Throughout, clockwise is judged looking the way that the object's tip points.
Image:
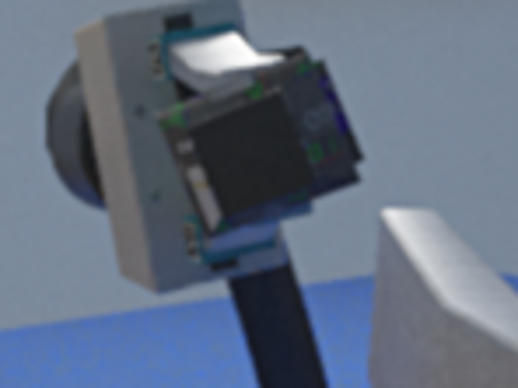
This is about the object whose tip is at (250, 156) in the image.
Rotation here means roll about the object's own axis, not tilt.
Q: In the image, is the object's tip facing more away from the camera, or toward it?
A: toward

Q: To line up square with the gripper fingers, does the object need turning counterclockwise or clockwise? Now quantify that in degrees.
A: 12 degrees counterclockwise

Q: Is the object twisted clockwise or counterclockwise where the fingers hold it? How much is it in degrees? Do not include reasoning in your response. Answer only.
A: 12 degrees clockwise
